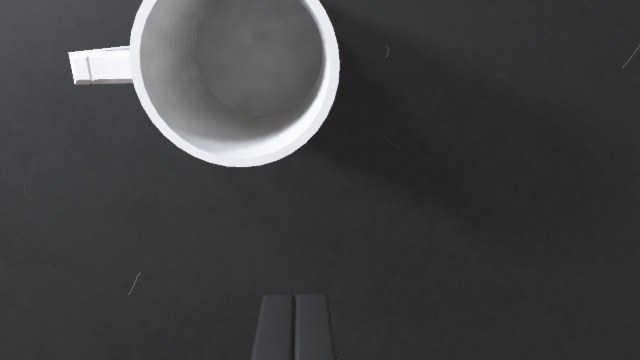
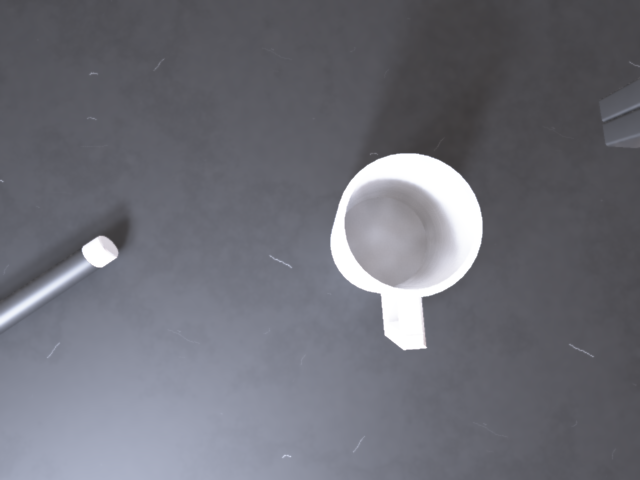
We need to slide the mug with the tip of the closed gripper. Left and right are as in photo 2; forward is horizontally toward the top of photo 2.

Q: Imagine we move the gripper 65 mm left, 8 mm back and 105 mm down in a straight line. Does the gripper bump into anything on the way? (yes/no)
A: yes
